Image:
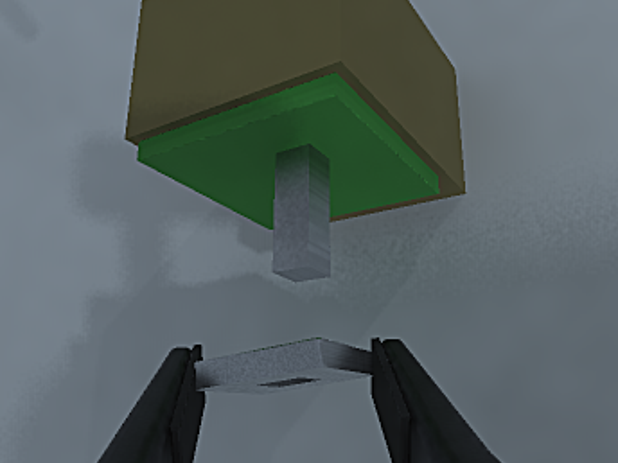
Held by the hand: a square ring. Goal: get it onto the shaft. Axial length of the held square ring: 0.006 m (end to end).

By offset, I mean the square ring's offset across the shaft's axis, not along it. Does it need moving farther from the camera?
Yes.
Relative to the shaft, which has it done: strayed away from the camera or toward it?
toward
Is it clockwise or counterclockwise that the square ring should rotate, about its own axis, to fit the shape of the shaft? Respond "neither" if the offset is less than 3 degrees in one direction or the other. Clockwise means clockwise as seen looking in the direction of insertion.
Counterclockwise
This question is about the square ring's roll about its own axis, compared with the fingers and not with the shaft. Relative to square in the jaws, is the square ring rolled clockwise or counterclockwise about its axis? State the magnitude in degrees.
27.2 degrees counterclockwise
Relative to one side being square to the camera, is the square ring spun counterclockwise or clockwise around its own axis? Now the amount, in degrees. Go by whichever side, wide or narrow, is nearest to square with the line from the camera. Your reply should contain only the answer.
26.3 degrees counterclockwise
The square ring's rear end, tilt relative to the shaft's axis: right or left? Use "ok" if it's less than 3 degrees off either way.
Right
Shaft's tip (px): [301, 274]
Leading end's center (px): [286, 356]
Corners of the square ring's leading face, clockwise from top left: [190, 362], [319, 336], [372, 350], [260, 371]
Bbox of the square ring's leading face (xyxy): [190, 336, 372, 371]
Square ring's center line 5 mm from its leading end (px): [288, 380]
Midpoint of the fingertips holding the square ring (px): [287, 369]
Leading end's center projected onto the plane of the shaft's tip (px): [288, 269]
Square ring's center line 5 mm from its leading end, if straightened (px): [285, 380]
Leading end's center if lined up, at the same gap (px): [300, 359]
